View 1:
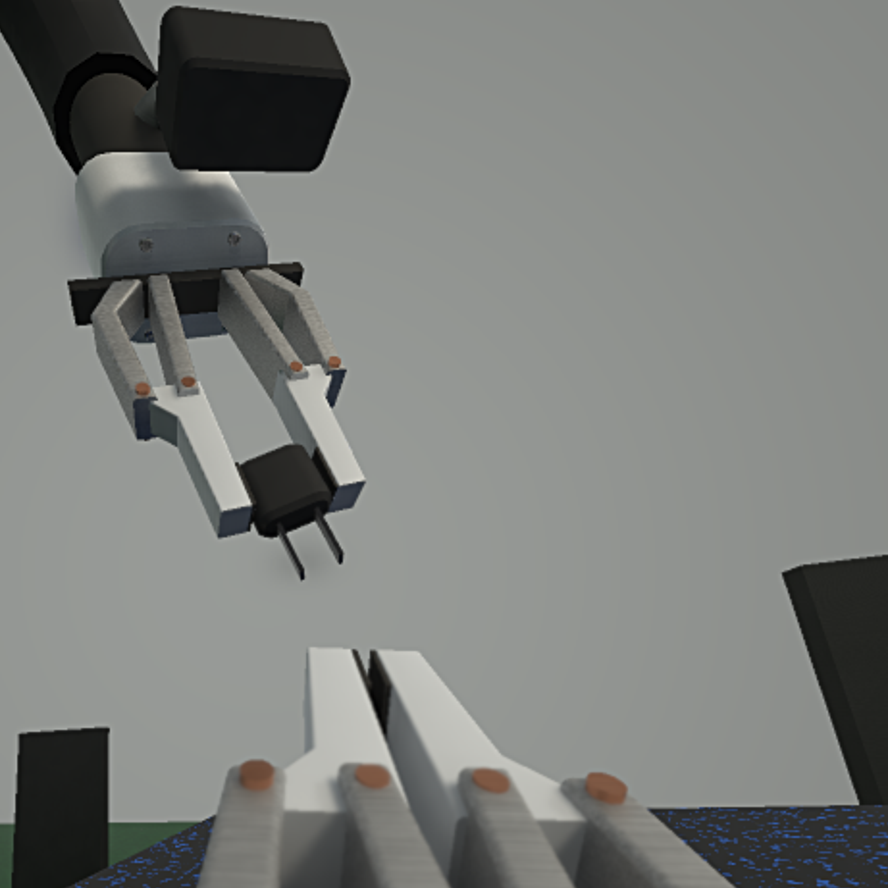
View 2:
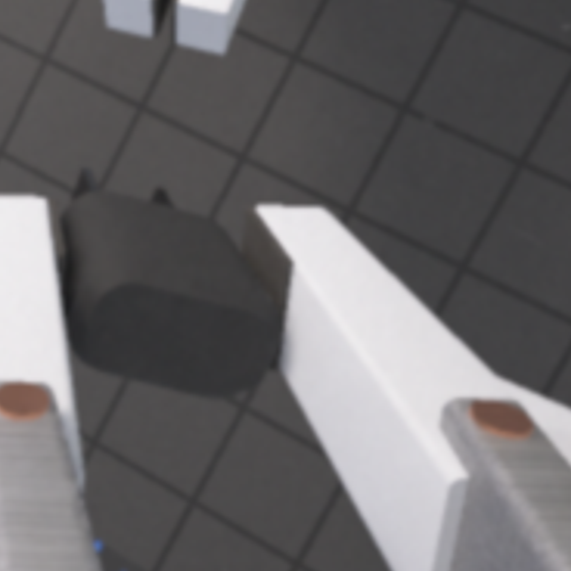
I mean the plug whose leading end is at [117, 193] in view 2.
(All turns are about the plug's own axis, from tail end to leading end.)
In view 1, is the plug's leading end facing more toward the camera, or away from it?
Toward
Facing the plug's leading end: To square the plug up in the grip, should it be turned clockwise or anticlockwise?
Clockwise
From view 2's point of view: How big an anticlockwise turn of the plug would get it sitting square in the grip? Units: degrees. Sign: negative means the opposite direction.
15
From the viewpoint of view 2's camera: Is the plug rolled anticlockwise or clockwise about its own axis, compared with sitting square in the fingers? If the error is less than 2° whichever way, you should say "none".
Clockwise
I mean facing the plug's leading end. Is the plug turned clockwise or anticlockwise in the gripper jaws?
Anticlockwise
